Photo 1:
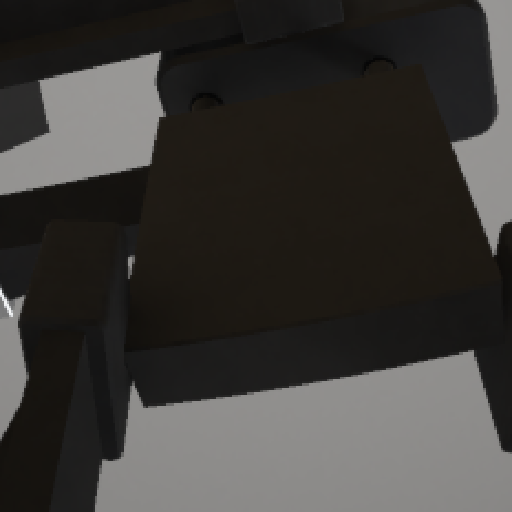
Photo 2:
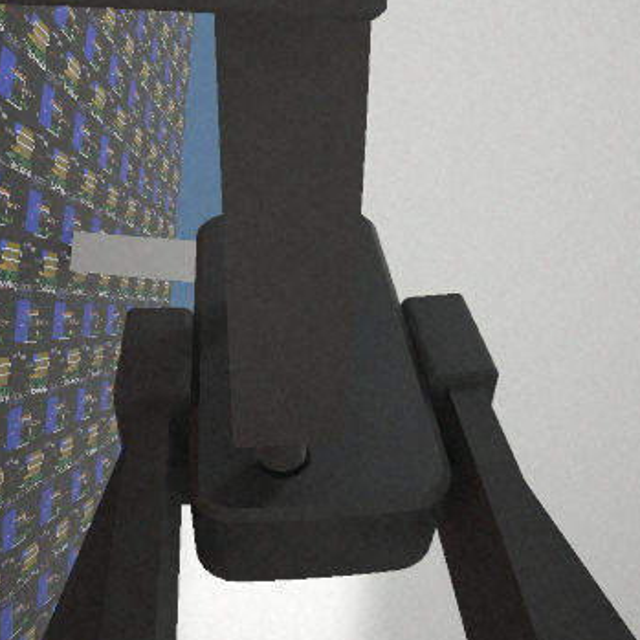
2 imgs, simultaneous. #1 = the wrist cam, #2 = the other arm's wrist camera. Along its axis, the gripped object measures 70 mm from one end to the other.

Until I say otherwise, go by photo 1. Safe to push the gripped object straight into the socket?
Yes. It's lined up and straight, so guide it straight in.
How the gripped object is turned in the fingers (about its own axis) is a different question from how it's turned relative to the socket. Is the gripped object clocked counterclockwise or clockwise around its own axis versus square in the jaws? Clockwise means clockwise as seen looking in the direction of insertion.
Counterclockwise
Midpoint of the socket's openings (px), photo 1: (292, 90)
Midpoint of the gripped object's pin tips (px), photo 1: (292, 90)
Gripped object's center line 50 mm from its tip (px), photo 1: (307, 255)
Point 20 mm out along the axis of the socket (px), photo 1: (298, 145)
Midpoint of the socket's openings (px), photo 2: (273, 361)
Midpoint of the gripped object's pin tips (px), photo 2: (273, 360)
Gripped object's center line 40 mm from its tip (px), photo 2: (272, 91)
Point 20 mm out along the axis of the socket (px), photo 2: (274, 244)
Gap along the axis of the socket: 0.2 mm
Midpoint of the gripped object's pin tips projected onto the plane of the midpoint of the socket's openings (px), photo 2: (273, 361)
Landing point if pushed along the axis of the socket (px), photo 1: (292, 90)
